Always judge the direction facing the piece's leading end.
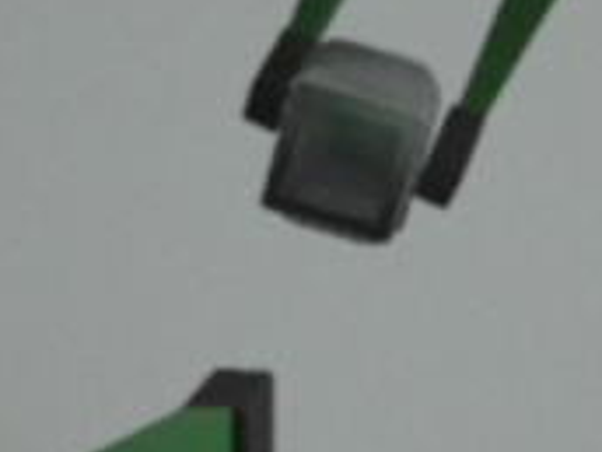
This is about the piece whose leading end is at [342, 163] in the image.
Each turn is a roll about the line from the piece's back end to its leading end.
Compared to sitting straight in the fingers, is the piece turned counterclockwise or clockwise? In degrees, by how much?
8 degrees counterclockwise
